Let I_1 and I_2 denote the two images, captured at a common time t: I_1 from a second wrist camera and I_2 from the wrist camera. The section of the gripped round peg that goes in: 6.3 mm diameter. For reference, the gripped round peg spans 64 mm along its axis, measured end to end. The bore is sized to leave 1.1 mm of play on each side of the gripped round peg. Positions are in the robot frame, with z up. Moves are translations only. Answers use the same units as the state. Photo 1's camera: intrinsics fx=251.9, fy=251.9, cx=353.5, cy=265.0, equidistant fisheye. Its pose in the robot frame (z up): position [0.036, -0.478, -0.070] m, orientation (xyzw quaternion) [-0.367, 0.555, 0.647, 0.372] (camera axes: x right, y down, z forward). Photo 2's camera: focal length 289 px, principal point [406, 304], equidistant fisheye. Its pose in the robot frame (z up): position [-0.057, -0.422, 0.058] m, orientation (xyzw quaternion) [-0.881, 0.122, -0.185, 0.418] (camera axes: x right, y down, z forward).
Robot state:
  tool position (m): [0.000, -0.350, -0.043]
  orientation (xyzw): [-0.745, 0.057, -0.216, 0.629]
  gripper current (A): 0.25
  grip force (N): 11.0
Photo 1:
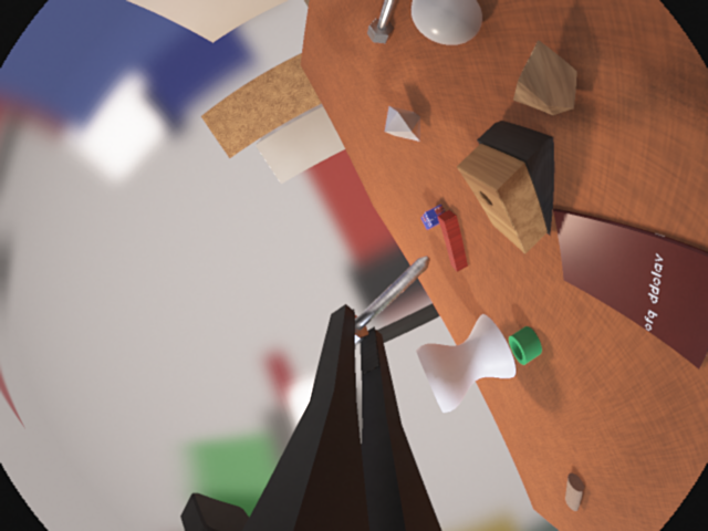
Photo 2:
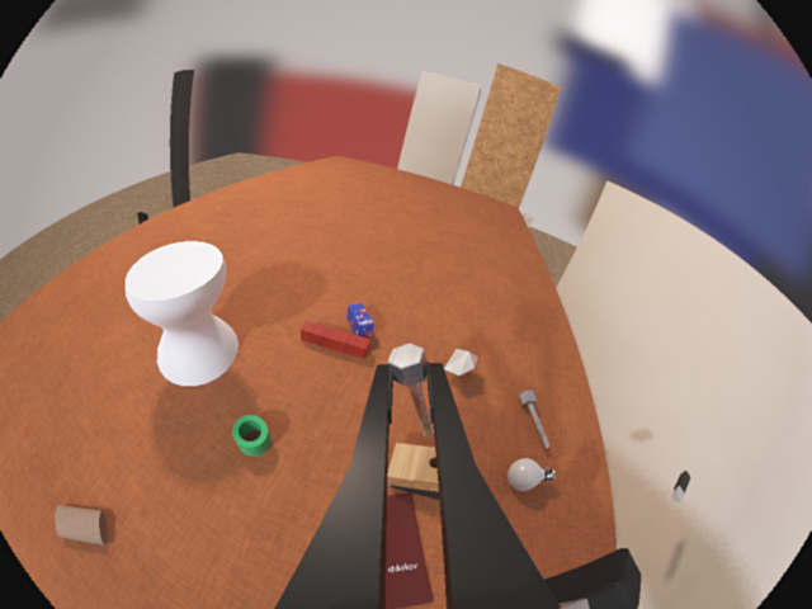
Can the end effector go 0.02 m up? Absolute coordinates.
[0.000, -0.350, -0.023]
